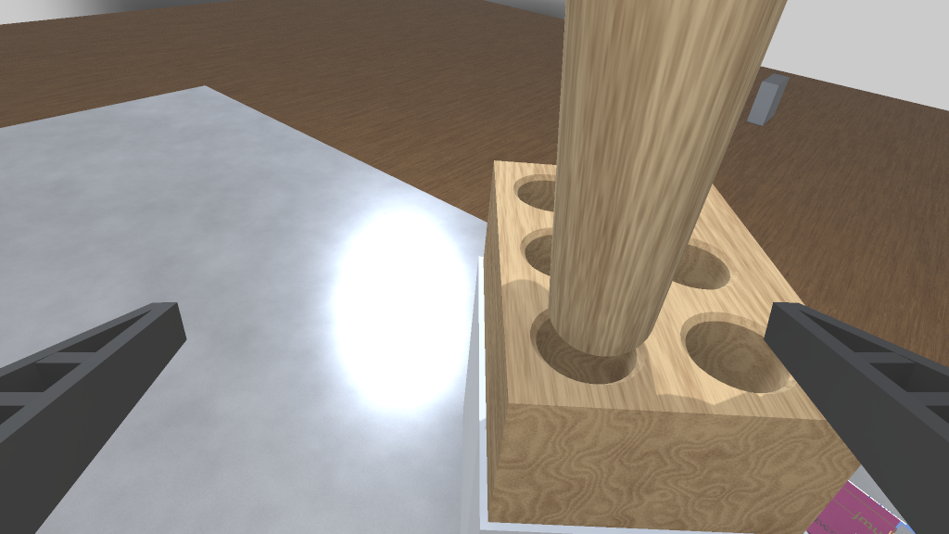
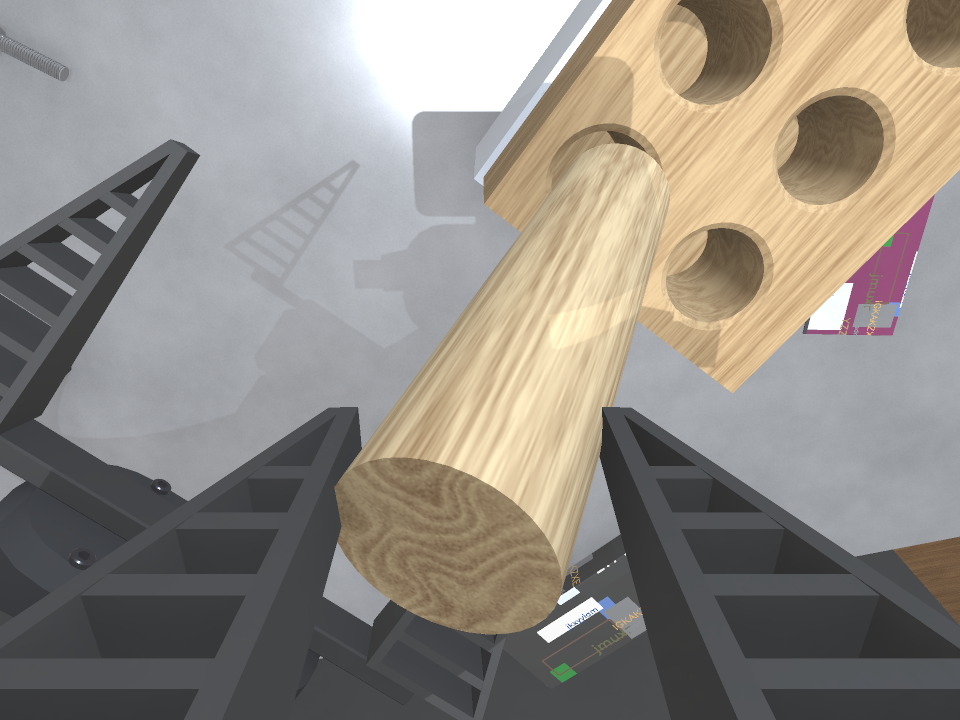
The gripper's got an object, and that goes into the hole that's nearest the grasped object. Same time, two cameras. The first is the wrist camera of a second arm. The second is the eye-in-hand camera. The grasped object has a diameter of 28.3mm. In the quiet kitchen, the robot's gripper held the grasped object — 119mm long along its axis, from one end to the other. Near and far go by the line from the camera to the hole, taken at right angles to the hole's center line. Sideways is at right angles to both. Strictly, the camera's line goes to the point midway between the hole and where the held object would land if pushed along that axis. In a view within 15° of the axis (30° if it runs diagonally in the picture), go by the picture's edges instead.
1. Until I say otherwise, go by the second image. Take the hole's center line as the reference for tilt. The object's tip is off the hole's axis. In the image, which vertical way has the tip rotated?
Up

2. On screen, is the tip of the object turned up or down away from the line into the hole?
up

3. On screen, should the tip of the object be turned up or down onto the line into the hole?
down

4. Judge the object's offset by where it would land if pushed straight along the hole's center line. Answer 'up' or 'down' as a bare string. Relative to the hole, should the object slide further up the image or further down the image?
up

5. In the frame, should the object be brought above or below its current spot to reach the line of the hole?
Above

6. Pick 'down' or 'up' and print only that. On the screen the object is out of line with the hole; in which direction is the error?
down

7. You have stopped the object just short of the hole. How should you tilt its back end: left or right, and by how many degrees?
Right, 19°

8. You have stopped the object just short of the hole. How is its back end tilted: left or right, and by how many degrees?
Left, 19°

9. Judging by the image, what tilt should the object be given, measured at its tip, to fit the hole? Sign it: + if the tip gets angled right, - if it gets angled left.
-19°
